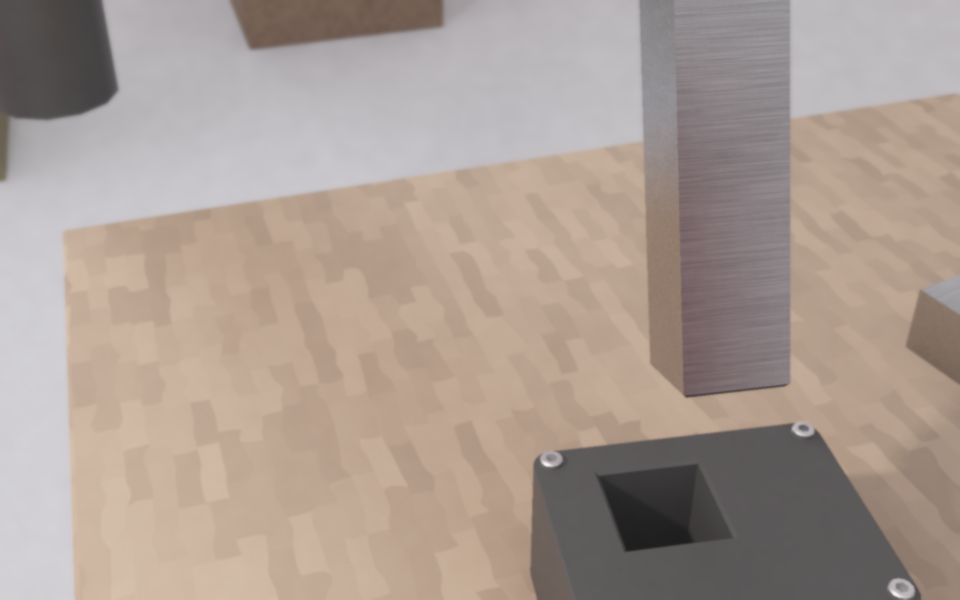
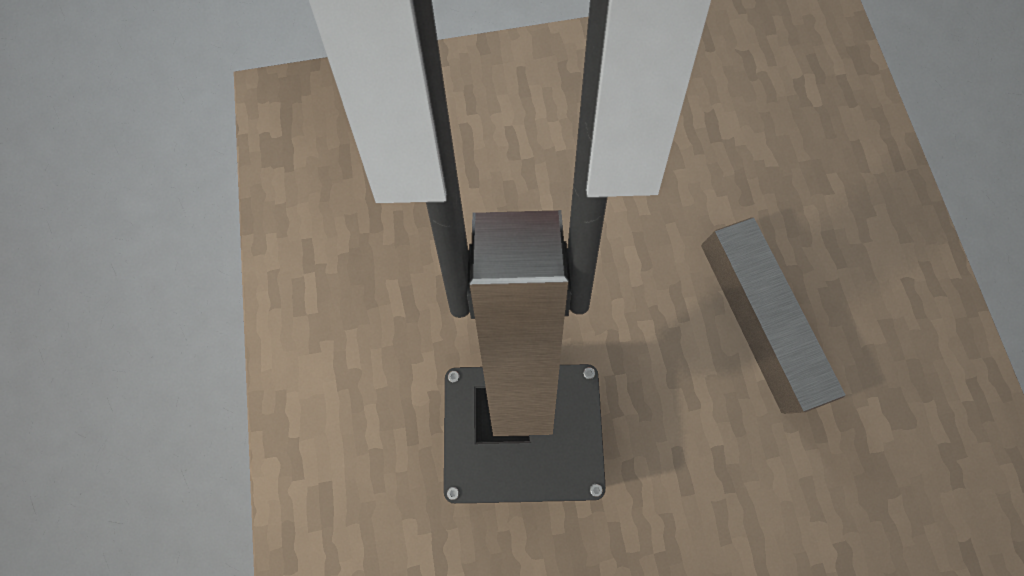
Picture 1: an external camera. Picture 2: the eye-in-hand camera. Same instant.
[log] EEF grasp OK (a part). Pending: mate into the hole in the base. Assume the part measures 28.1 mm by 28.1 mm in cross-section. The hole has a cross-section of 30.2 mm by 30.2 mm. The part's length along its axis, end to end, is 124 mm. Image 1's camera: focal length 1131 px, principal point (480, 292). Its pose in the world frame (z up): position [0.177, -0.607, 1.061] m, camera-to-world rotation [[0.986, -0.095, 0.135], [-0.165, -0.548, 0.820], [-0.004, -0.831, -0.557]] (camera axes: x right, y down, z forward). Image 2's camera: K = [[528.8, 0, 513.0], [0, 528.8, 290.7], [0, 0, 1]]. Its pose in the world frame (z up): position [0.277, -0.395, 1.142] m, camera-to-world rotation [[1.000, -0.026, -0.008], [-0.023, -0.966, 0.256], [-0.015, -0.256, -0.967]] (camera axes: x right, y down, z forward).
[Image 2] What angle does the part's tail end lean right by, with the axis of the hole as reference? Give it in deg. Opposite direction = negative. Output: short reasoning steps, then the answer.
Leading end at (522, 408)
50 mm back along its center line: (520, 360)
If it were straight, that would be at (522, 403)
The difference has a component of 1.3 px left
At about 2.46 px/mm, that's 1.3 / 2.46 = 0.5 mm
Its tail end leans asin(0.5 / 50) = 1° that way, so its leading end points right
=> -1
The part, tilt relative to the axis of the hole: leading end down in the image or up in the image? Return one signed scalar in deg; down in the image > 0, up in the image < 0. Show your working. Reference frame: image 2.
Leading end at (522, 408)
50 mm back along its center line: (520, 360)
If it were straight, that would be at (522, 403)
The difference has a component of 43.6 px up in the image
At about 2.48 px/mm, that's 43.6 / 2.48 = 17.6 mm
Its tail end leans asin(17.6 / 50) = 21° that way, so its leading end points down in the image
=> 21
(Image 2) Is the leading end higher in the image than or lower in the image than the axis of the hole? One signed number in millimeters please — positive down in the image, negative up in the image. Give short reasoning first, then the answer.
Leading end at (522, 408), hole at (502, 414)
Gap along the axis ≈ 42.7 mm
Pushed straight in, it lands at (522, 411)
Its miss has a component of 2.7 px up in the image
Scale that way ≈ 1.8 px/mm
Offset = 2.7 / 1.8 = 1.5 mm
=> -1.5
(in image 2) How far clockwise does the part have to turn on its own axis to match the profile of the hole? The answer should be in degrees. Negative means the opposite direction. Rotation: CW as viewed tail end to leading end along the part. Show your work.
Across its leading end, its midline runs from (495, 408) to (548, 407)
Matched to the hole, that would run from (495, 408) to (548, 407)
So it's rolled about 0°
=> 0
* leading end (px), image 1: (717, 377)
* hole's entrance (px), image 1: (664, 503)
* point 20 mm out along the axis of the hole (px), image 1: (670, 449)
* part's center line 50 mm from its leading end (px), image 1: (714, 189)
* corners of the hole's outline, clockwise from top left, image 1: (598, 473), (698, 461), (733, 535), (626, 549)
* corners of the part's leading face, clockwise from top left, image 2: (495, 384), (547, 383), (550, 433), (495, 434)
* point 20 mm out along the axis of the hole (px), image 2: (501, 413)
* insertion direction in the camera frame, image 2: [0.01, 0.26, 0.97]
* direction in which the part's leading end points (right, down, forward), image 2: [0.02, 0.58, 0.82]
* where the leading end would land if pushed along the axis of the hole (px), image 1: (700, 495)
